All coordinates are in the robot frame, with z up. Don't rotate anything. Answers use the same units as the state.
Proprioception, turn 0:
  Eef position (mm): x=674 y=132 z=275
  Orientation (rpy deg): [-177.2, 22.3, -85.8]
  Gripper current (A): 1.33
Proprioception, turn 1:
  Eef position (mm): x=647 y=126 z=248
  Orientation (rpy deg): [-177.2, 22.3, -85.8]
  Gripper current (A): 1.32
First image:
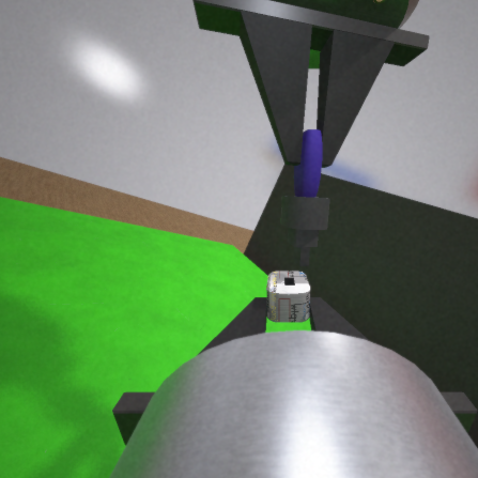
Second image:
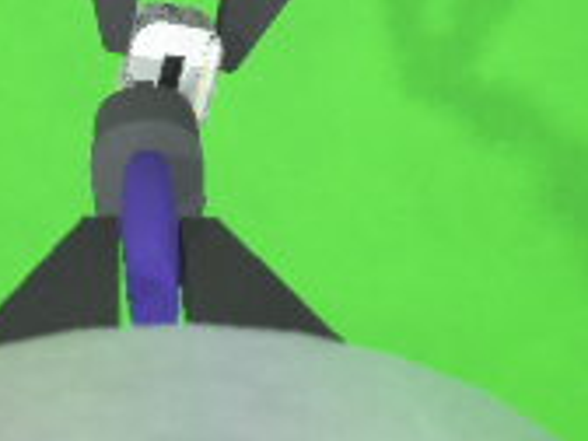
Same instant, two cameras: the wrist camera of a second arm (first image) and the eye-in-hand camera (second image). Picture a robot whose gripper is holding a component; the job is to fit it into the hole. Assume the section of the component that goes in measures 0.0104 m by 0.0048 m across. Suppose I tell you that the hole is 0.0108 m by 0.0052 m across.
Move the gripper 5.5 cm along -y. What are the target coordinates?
x=647 y=71 z=248
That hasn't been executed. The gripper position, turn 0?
x=674 y=132 z=275
